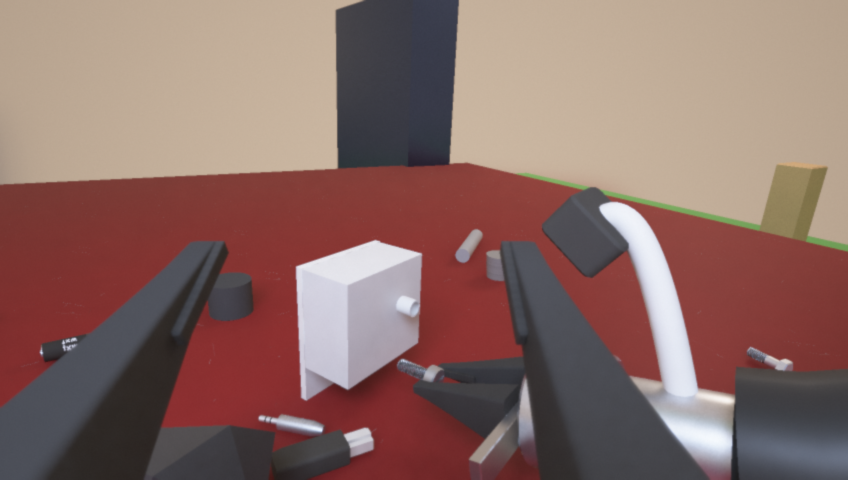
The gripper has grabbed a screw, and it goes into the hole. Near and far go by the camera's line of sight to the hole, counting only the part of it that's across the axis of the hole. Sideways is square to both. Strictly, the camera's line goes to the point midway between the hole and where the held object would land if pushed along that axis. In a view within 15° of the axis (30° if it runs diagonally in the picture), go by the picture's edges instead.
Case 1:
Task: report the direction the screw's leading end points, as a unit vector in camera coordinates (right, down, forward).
[-0.81, -0.19, 0.55]

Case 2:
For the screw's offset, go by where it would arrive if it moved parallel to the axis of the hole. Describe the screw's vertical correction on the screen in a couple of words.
Move it up

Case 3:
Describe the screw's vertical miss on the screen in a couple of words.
Too far down

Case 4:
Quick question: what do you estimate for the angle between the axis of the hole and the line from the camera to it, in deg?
59

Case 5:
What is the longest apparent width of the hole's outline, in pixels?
14

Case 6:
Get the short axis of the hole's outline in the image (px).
7

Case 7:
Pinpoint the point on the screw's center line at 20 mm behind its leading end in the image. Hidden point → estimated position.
(425,374)

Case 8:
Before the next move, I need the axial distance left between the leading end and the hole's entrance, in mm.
3.3

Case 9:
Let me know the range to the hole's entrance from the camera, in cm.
31.8 cm

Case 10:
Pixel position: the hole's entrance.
(414,308)

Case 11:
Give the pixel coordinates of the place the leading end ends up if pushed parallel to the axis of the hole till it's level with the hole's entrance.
(396,362)

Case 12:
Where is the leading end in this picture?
(400,364)

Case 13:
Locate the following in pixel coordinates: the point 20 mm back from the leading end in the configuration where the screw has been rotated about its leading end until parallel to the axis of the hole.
(425,375)

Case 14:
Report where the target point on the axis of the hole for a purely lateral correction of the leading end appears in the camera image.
(418,310)
